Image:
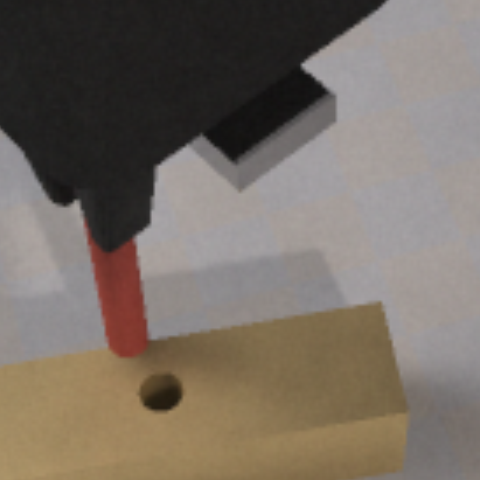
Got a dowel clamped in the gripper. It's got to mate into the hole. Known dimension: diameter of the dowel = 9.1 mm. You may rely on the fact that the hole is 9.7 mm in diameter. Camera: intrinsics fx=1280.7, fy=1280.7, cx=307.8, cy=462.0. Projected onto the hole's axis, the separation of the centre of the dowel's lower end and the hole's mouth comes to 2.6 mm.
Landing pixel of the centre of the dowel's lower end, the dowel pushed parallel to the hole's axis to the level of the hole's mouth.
[129, 345]
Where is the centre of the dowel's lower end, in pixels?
[128, 339]
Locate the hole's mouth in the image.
[161, 392]
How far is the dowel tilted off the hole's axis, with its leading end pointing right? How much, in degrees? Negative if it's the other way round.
-3
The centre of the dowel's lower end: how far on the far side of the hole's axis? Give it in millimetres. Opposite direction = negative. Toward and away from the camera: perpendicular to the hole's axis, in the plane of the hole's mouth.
13.3
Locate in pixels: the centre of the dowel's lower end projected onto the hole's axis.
[159, 386]
